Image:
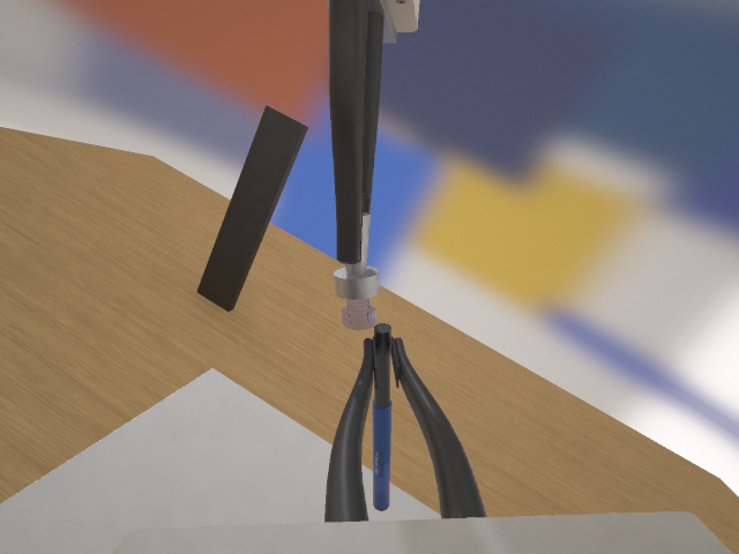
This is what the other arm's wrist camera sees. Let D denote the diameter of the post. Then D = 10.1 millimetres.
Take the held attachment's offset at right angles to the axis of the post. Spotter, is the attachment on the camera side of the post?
No
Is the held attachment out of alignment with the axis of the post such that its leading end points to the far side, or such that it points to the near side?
near side
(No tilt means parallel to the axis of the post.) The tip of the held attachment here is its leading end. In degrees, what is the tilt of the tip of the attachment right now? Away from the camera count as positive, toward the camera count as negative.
-7°
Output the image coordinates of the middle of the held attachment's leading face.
(359, 323)
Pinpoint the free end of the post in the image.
(382, 327)
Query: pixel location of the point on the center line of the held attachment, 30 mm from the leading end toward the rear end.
(356, 274)
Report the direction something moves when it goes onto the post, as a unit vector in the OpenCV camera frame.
[0.01, 0.91, 0.42]
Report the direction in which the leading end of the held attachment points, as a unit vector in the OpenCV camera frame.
[0.04, 0.95, 0.31]
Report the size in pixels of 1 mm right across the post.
1.7
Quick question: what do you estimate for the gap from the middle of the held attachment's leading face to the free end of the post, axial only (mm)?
1 mm
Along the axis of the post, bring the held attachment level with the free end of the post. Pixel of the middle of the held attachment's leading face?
(359, 325)
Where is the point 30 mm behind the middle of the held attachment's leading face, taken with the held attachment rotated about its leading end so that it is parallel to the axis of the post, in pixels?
(358, 276)
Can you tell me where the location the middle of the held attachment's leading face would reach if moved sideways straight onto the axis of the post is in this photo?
(382, 325)
